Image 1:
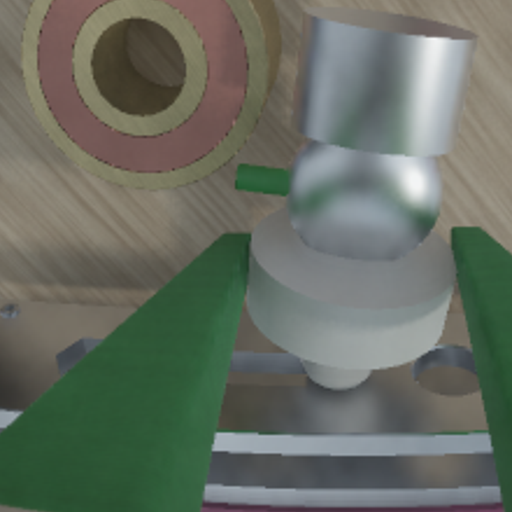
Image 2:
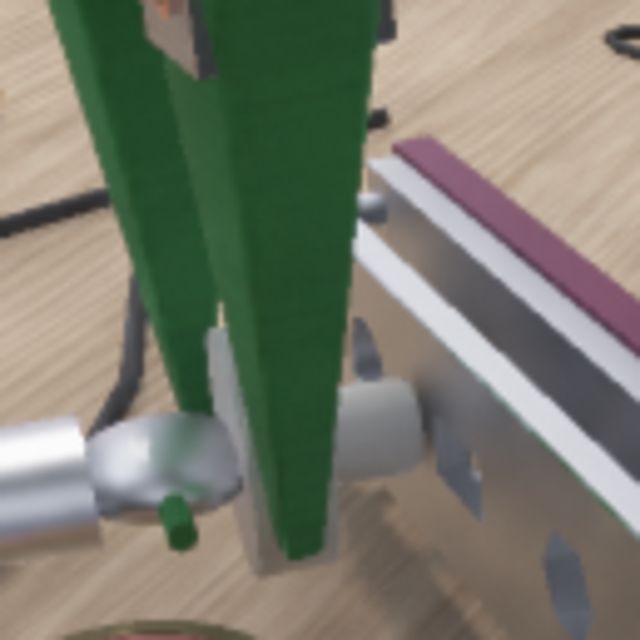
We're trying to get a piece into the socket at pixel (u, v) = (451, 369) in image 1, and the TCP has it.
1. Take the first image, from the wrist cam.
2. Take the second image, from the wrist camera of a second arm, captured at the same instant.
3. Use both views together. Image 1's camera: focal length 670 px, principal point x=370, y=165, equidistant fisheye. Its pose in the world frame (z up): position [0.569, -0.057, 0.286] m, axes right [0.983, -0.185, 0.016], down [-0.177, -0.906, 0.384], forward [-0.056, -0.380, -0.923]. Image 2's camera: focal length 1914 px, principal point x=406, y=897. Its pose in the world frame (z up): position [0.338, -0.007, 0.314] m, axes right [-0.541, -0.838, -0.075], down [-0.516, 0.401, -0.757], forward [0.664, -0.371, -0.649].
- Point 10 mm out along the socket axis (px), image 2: x=304, y=383
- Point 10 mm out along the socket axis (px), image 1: x=455, y=326
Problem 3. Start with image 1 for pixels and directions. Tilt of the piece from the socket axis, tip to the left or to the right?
Left
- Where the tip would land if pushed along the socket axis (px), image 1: x=336, y=372
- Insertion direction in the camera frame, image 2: [0.93, -0.29, 0.23]
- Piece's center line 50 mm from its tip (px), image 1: x=377, y=107
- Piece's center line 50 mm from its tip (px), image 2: x=59, y=486
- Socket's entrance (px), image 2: x=367, y=368
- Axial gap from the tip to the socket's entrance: 1 mm
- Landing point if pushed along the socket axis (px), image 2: x=420, y=421
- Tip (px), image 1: x=335, y=369
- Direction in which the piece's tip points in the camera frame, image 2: [0.97, -0.21, 0.13]
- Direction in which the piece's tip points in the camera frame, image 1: [-0.15, 0.91, 0.38]
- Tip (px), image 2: x=414, y=423
